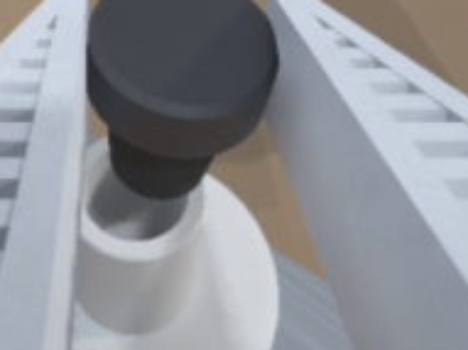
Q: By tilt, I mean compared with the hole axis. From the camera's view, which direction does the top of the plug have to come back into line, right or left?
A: Left
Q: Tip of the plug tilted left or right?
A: Left
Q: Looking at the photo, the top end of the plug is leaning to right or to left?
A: right
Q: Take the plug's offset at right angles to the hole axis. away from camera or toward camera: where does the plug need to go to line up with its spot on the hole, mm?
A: away from camera, 4.6 mm
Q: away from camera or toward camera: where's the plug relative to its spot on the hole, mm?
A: toward camera, 4.6 mm
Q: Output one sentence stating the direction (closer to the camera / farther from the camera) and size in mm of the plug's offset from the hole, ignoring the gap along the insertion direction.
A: The plug is 4.6 mm closer to the camera.
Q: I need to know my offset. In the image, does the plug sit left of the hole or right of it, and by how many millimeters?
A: Right of it, 3.2 mm
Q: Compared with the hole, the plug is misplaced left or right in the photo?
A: Right
